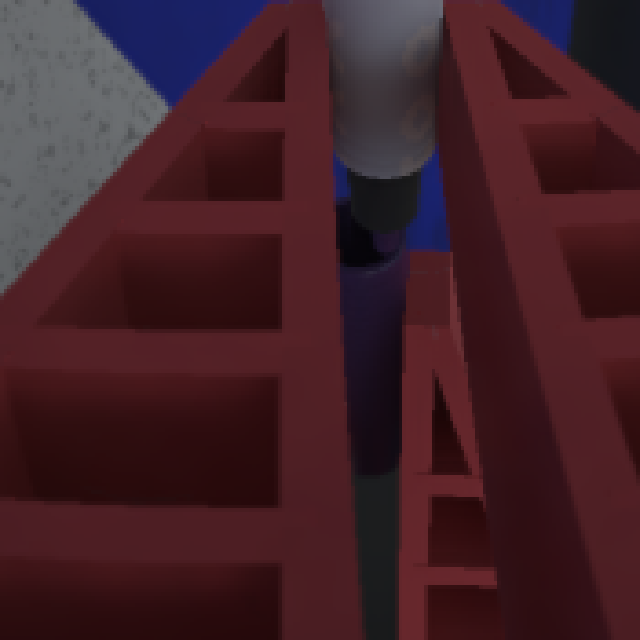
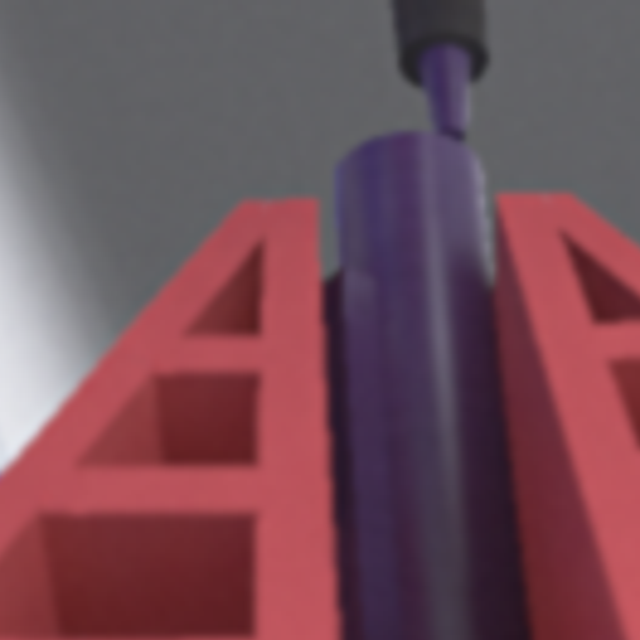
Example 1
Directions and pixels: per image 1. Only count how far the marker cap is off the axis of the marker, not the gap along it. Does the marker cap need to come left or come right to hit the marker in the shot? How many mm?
Right, 3 mm
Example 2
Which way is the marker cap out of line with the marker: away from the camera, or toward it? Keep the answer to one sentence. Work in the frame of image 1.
It is out of line away from the camera.
